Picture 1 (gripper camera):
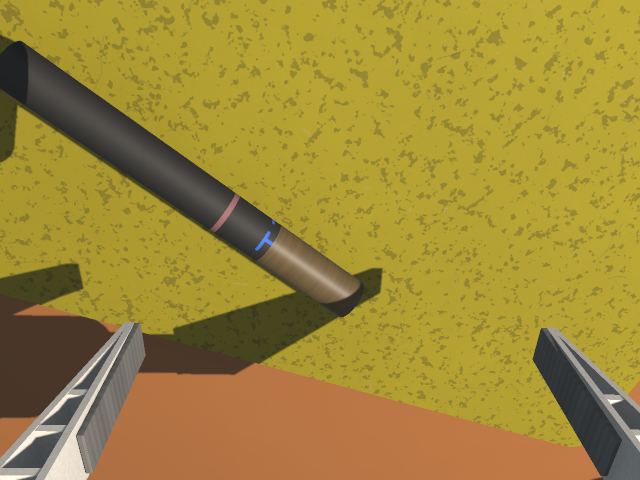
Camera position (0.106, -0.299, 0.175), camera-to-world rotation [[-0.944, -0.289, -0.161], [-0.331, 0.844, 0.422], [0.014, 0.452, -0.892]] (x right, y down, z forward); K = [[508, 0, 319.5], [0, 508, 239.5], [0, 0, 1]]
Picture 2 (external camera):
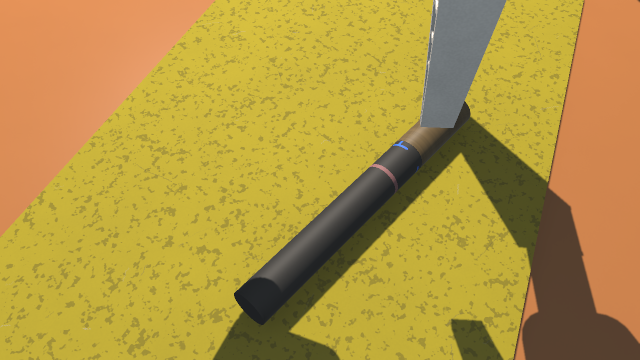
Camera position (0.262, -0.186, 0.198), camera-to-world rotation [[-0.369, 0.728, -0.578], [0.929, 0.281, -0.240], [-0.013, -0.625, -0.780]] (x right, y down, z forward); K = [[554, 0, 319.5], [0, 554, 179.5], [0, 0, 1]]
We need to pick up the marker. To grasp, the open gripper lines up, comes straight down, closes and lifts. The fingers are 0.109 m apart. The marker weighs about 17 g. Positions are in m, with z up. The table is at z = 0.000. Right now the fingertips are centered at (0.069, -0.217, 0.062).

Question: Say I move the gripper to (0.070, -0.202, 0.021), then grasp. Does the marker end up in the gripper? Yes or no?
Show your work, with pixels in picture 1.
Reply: Open fingertips: (166, 299) and (468, 304)
Their height above the table: 0.021 m
Way in: clear.
Between the pads: nothing. They close 0.005 m short of it.
Answer: No

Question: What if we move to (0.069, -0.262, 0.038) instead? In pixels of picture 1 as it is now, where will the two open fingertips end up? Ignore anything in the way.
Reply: (197, 164) and (582, 172)

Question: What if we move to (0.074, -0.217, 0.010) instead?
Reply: (171, 245) and (468, 250)

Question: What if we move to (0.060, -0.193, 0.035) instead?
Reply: (178, 350) and (492, 353)

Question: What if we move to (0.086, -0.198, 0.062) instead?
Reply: (73, 376) and (451, 380)

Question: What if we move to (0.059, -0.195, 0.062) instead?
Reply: (163, 405) and (527, 408)

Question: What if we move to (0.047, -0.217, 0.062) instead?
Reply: (222, 359) and (603, 363)
